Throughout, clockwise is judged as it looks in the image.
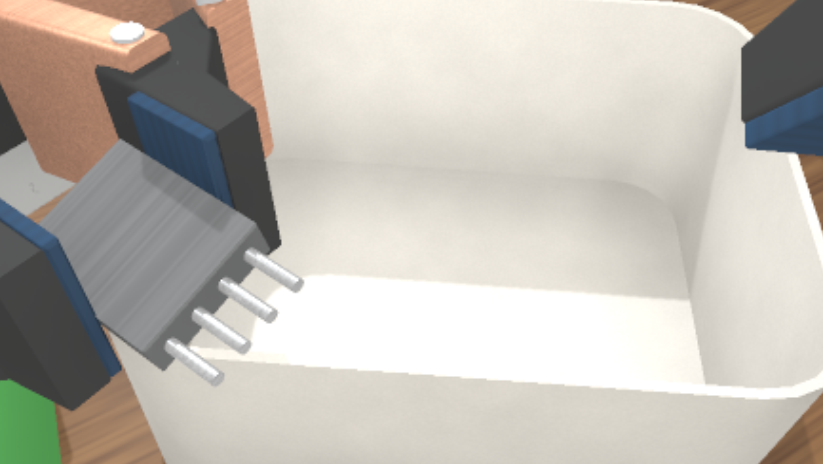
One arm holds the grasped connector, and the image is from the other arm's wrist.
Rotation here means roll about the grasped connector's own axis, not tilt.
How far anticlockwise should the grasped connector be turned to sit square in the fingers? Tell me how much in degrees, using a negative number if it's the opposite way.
-16

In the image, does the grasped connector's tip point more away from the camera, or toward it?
Toward

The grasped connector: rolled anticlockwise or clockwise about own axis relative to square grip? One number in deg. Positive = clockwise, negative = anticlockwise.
-16
